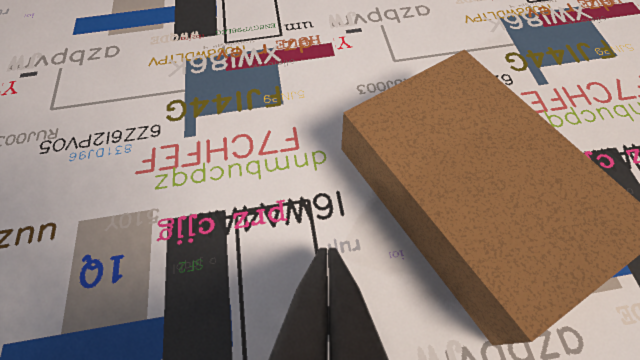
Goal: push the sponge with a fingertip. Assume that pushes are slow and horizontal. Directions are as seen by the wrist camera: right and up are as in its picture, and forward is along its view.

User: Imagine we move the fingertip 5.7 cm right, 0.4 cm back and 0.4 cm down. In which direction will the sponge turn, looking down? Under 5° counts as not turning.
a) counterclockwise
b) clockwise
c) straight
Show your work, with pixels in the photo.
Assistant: The push goes from (327, 258) to (486, 273).
In the photo, it goes mostly right.
The center of mass is at (477, 182). Projected to the push's height, it's at (472, 187).
The push's line passes below the center of mass.
Pushing right, below the center of mass, turns it counterclockwise.
Answer: a
